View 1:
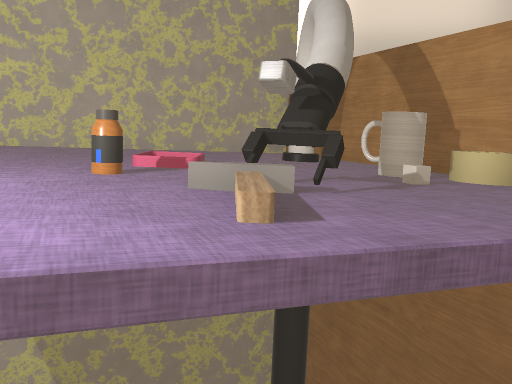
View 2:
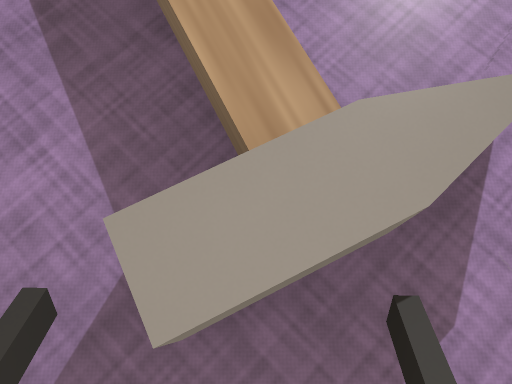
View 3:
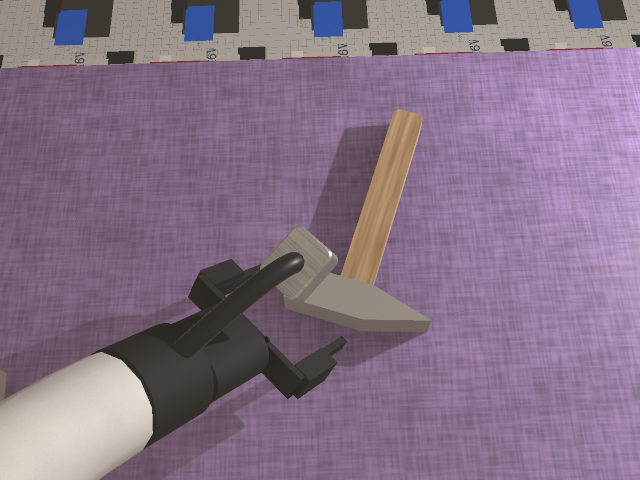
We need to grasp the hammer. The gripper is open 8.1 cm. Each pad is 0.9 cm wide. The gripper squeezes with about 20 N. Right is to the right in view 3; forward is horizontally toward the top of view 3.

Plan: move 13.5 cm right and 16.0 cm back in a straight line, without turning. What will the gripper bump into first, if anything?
The hammer
